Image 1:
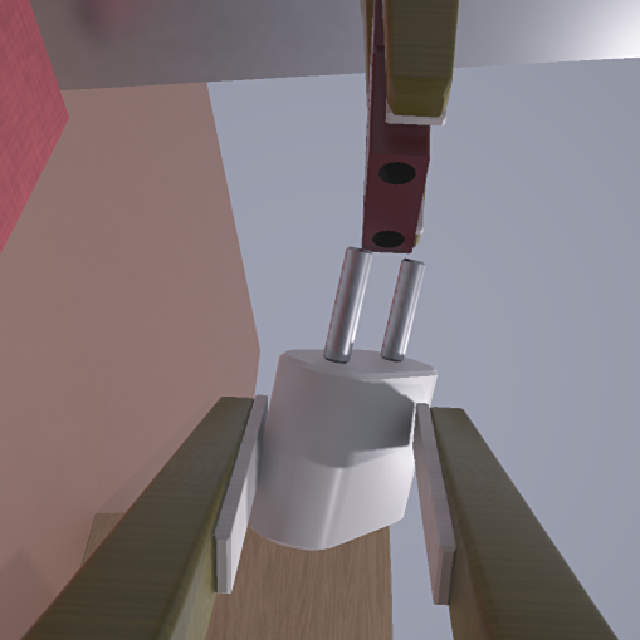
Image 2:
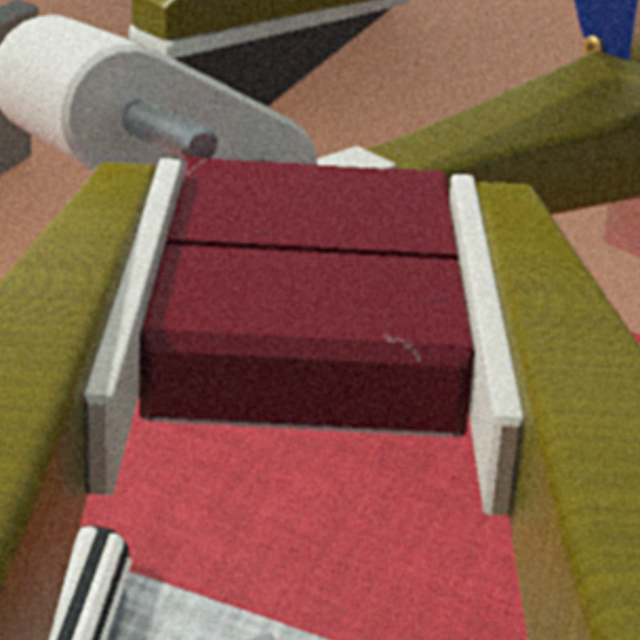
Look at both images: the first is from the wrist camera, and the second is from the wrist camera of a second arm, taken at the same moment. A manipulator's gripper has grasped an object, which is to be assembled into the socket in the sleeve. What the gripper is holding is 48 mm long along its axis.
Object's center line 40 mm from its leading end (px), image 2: [133, 114]

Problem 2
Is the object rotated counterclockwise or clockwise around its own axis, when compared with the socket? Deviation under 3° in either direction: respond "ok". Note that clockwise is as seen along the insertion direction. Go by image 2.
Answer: Counterclockwise

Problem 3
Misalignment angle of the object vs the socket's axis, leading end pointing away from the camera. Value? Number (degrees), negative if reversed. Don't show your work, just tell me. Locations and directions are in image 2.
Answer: -12

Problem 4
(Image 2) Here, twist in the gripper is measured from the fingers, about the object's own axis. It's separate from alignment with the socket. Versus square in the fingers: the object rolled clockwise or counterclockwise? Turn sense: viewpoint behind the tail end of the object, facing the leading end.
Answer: Counterclockwise
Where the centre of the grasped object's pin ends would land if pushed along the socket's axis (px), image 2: [266, 200]
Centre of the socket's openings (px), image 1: [392, 208]
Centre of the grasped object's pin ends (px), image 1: [388, 254]
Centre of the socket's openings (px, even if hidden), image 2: [315, 202]

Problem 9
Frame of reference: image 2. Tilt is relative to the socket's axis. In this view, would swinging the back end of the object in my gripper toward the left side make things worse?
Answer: Yes

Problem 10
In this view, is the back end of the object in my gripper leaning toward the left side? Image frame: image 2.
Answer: Yes
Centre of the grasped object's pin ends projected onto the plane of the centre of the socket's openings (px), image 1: [389, 226]

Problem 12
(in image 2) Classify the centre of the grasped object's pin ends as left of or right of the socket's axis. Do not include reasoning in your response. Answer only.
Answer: Left
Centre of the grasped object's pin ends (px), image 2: [268, 179]
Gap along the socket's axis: 5 mm
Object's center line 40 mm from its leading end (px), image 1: [338, 479]
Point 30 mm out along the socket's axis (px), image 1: [387, 378]

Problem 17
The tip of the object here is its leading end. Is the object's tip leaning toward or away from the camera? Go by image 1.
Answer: It's leaning toward the camera.

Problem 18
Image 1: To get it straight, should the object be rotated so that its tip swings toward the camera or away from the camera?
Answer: Away from the camera

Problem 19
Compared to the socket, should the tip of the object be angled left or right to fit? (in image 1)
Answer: Left.
